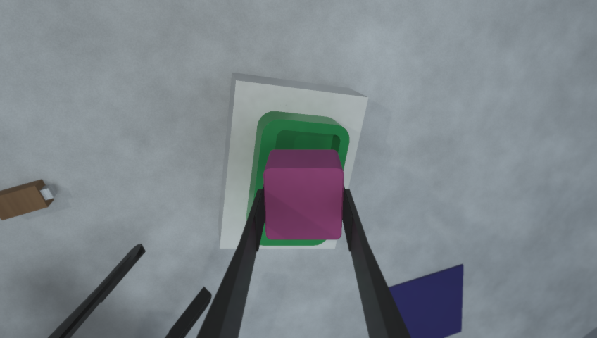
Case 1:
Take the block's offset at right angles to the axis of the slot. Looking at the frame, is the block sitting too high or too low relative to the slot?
Too low
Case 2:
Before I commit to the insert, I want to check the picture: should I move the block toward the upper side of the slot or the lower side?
Move it toward the upper side in the picture.
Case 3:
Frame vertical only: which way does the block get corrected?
Toward the top
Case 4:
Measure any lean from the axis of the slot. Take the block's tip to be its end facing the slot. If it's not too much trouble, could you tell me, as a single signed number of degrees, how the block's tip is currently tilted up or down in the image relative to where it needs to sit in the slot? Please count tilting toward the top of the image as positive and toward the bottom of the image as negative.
-3°
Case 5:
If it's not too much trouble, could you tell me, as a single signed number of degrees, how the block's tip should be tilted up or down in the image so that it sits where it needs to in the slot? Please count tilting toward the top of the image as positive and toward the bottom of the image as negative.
+3°
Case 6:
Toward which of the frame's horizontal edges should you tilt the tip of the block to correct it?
Toward the top edge
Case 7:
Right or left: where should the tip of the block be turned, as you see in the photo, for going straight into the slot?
left
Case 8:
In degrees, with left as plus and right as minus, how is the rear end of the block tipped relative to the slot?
+14°
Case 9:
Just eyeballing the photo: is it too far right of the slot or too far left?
It's too far left.
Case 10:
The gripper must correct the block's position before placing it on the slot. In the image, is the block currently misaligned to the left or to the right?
To the left
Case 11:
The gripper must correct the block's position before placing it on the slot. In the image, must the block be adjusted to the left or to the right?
To the right
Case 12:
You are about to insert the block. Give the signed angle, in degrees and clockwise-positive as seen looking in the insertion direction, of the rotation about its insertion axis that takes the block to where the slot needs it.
+9°
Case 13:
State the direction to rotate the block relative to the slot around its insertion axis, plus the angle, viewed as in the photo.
clockwise, 9°
